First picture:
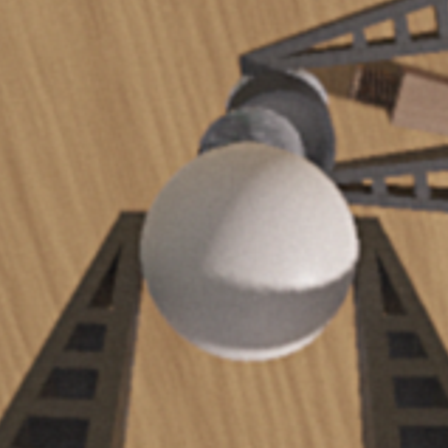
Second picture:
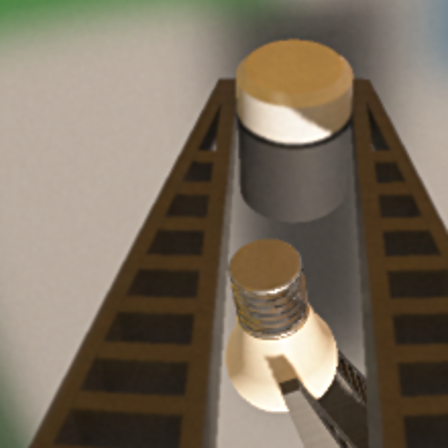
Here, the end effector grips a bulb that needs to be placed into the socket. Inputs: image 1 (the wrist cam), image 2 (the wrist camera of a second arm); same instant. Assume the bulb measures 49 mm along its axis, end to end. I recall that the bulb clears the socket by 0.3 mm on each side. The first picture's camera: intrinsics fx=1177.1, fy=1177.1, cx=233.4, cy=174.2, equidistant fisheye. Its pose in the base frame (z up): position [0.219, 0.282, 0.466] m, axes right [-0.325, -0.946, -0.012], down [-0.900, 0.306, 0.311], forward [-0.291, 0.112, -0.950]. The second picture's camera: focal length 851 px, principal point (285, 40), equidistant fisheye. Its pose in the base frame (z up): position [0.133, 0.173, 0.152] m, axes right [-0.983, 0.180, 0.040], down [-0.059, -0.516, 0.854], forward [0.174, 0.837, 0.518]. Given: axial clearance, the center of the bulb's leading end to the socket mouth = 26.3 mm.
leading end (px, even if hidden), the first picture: (249, 155)
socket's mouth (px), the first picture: (279, 147)
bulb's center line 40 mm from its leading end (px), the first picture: (248, 269)
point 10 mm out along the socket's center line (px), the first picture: (280, 161)
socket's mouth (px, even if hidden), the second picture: (292, 187)
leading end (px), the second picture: (264, 263)
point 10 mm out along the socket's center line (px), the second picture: (292, 224)
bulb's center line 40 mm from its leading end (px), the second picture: (283, 368)
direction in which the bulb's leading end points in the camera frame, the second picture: [-0.10, -0.84, -0.53]
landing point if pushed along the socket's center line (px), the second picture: (263, 173)
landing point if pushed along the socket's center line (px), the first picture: (250, 118)
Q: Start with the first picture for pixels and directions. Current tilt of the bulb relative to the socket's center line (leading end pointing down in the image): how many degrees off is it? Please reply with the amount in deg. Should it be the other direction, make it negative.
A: -6
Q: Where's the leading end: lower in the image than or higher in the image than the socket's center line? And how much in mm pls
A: higher, 5.2 mm
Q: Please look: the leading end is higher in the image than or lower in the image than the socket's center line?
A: higher
